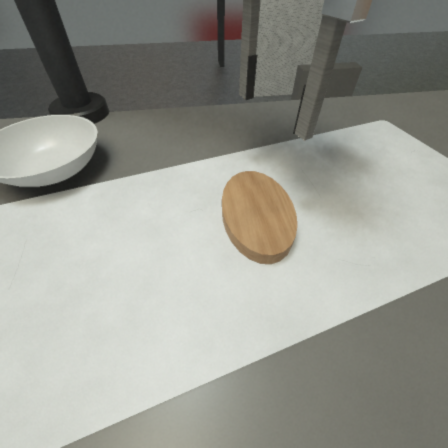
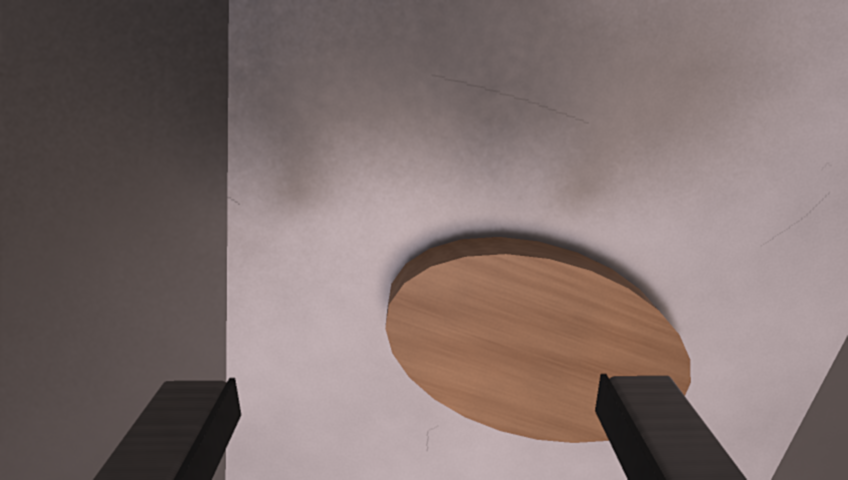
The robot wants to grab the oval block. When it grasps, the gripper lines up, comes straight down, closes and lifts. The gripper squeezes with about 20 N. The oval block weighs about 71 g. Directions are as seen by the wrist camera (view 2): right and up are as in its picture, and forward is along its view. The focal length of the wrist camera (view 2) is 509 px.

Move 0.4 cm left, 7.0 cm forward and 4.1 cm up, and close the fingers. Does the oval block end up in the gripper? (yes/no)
no

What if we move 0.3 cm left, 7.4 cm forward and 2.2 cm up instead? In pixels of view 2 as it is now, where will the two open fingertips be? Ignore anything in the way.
(303, 272) and (519, 270)

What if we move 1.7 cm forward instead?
(263, 375) and (574, 372)

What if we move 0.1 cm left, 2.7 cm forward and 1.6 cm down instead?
(272, 425) and (561, 422)

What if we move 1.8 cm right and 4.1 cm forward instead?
(350, 354) and (611, 351)

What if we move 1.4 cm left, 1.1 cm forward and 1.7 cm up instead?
(194, 311) and (521, 308)

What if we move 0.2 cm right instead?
(248, 396) and (606, 392)

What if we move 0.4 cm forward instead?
(245, 390) and (590, 386)

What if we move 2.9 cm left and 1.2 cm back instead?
(63, 415) and (468, 411)
